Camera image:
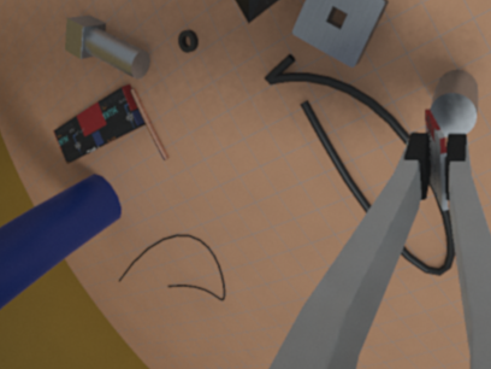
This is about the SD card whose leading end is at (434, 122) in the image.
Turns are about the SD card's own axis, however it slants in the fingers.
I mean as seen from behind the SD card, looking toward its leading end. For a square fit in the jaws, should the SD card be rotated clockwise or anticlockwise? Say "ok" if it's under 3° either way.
anticlockwise

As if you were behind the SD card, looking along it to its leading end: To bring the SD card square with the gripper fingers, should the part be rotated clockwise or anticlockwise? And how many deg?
anticlockwise, 19°

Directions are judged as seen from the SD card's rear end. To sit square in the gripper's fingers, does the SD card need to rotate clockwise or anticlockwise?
anticlockwise

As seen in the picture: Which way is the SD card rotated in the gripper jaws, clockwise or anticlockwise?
anticlockwise
